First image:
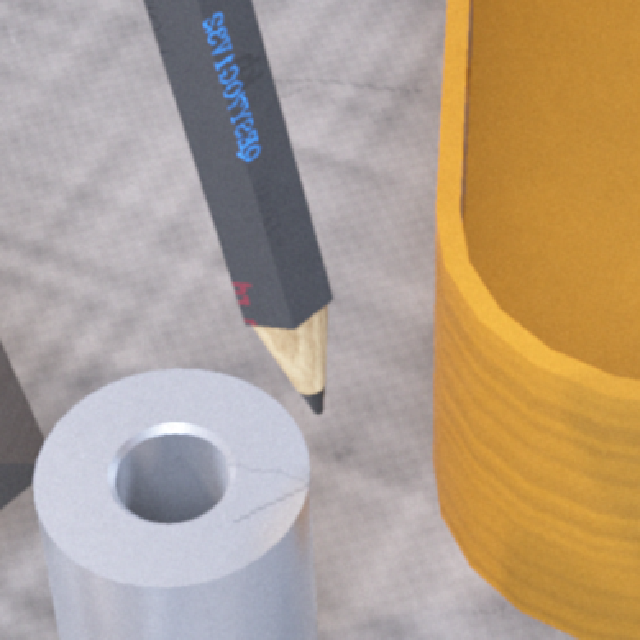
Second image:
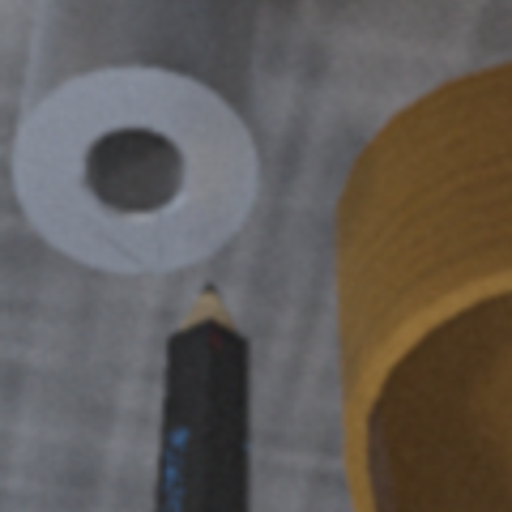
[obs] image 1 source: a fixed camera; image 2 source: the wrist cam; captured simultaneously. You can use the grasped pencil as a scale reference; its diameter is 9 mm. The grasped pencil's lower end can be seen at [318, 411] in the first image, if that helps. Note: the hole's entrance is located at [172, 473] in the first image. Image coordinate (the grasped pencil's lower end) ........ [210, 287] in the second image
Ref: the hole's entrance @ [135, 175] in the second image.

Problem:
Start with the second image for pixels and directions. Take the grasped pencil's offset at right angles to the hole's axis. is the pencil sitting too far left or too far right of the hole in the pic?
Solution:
too far right

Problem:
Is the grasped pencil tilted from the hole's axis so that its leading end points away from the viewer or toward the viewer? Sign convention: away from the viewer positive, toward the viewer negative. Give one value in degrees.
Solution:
10

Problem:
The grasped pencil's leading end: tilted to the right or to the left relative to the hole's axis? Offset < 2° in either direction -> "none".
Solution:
none

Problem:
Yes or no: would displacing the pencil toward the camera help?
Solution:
Yes
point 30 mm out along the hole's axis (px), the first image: [145, 237]
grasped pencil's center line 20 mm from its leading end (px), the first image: [271, 251]
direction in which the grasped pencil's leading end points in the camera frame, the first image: [0.18, 0.74, 0.65]
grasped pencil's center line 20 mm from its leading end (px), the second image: [206, 385]
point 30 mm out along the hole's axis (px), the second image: [119, 366]
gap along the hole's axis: 0.31 cm
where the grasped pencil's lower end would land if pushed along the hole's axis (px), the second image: [210, 269]
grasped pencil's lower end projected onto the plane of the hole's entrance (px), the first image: [319, 433]

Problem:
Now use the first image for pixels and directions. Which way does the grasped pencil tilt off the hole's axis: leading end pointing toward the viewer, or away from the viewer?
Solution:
toward

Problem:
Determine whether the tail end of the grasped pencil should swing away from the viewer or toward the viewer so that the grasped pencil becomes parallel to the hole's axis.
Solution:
toward
